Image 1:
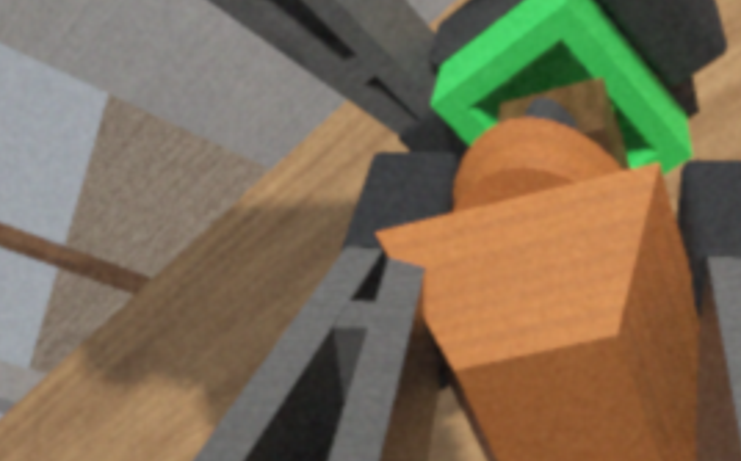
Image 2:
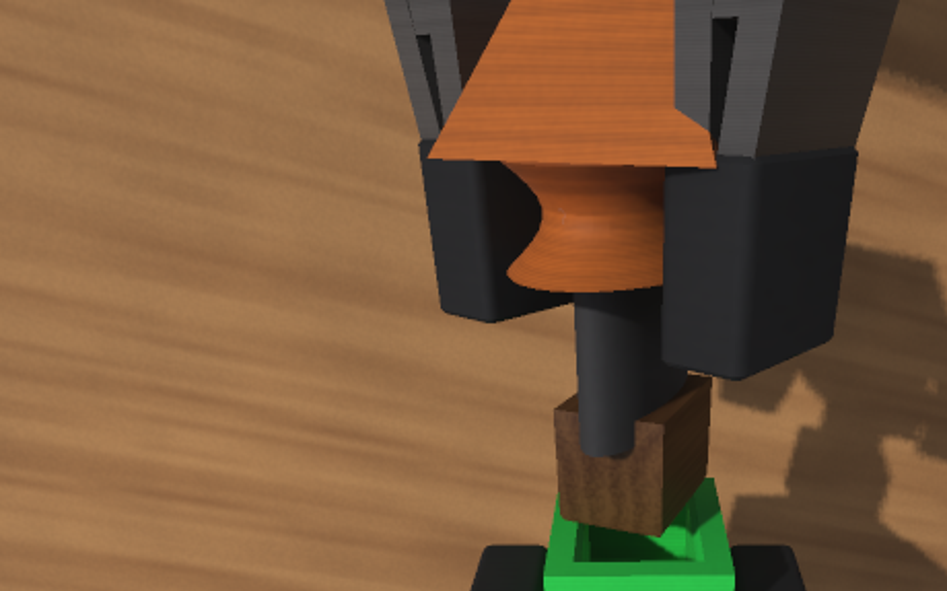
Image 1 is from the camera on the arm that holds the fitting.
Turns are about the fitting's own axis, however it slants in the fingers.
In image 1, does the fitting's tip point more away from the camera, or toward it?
Away
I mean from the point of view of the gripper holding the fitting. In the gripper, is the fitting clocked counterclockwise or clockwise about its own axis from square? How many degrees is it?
Counterclockwise, 18°
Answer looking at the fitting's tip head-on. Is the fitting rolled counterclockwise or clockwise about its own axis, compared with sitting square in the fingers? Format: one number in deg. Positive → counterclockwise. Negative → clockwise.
-18
